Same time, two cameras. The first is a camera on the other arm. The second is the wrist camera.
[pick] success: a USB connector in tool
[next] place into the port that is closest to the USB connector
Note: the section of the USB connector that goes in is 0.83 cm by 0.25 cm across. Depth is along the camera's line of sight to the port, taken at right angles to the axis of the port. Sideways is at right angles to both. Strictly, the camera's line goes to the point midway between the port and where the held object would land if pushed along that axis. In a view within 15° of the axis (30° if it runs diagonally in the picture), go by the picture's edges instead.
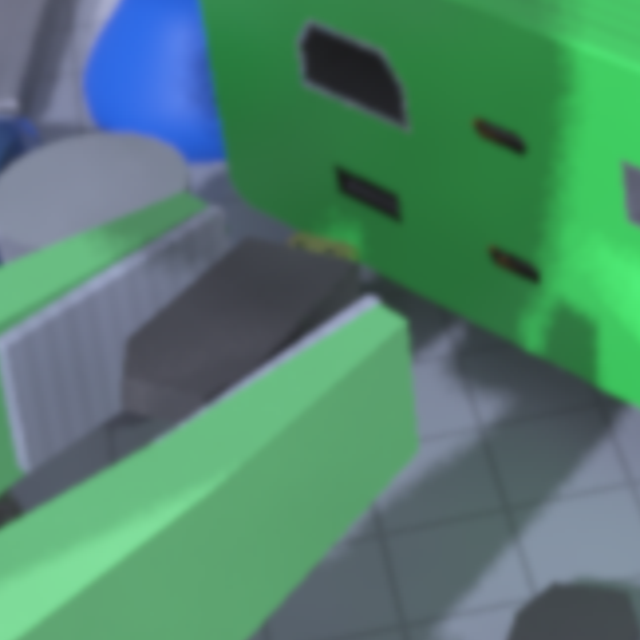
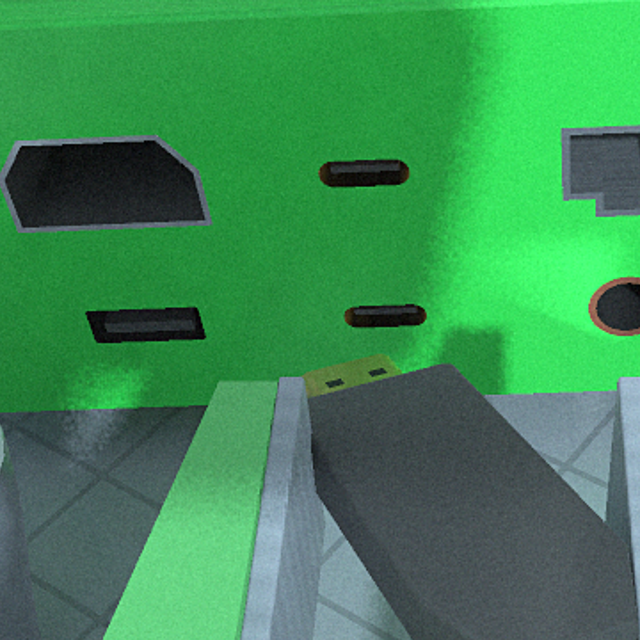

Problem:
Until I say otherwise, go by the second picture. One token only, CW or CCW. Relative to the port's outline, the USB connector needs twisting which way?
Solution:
CCW

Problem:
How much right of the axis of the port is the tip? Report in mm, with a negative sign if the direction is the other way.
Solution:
0.2

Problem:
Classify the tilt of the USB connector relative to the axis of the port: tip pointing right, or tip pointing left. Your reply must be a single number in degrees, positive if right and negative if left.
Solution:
-21

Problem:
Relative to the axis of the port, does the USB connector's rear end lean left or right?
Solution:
right

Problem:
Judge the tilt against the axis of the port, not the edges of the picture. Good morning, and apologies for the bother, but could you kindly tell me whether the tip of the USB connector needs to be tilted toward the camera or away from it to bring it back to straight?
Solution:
Toward

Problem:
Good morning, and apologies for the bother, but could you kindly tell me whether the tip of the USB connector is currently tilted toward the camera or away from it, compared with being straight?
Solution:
Away

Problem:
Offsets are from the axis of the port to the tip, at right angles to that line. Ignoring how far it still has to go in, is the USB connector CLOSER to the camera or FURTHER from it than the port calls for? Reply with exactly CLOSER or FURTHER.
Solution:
CLOSER
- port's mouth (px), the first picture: (499, 136)
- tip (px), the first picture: (325, 248)
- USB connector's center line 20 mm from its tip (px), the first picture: (254, 315)
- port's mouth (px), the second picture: (364, 173)
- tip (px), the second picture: (344, 374)
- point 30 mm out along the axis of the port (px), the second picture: (341, 390)
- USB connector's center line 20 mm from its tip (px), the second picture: (434, 487)
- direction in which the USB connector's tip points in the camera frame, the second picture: [-0.41, -0.46, 0.78]
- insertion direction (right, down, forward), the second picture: [0.00, -0.75, 0.66]
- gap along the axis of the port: 28.8 mm
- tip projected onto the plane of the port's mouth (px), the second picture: (366, 168)
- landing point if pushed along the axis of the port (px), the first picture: (501, 132)

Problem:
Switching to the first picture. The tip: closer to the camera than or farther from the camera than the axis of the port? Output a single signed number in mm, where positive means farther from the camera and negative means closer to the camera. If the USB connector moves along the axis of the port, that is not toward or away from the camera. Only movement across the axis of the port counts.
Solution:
-0.6

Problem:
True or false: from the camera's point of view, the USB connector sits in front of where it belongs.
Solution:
True
